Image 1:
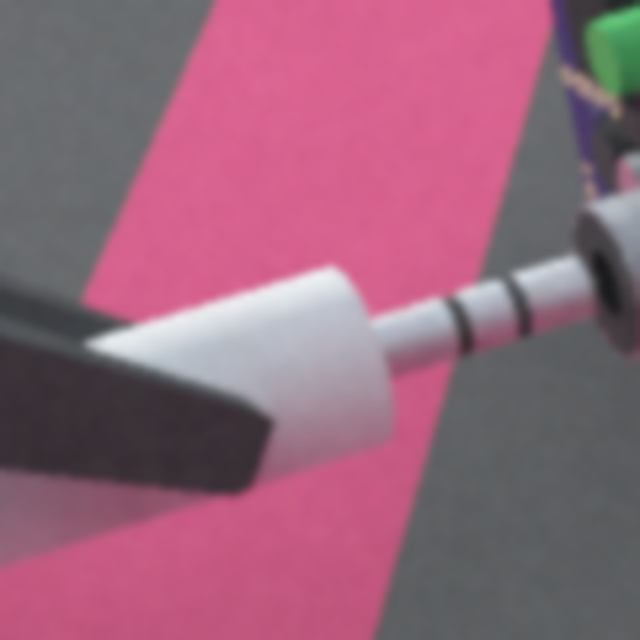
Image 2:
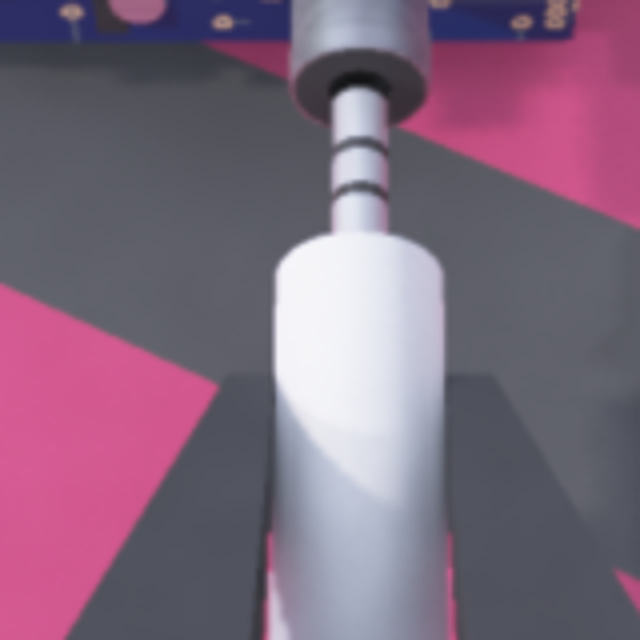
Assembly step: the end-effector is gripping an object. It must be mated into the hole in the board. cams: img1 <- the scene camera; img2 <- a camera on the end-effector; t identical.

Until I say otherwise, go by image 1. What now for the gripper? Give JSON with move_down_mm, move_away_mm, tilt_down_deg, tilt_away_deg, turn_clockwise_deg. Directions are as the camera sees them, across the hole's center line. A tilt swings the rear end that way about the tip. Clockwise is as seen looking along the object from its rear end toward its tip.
{"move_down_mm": 0.3, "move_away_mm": 0.1, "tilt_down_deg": 0, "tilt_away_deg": 0, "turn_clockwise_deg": 0}
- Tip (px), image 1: (589, 284)
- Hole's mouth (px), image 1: (607, 283)
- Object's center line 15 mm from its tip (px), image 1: (340, 362)
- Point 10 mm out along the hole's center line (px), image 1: (442, 335)
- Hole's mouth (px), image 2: (360, 90)
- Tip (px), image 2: (360, 100)
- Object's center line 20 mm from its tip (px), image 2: (360, 362)
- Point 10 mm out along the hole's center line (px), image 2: (360, 215)
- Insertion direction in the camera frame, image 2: [0.00, -0.88, 0.48]
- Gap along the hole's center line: 1.0 mm
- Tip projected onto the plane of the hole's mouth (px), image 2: (360, 87)
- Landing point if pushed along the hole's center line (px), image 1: (606, 278)
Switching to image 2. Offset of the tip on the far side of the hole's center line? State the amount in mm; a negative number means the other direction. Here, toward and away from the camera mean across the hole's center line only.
-0.3
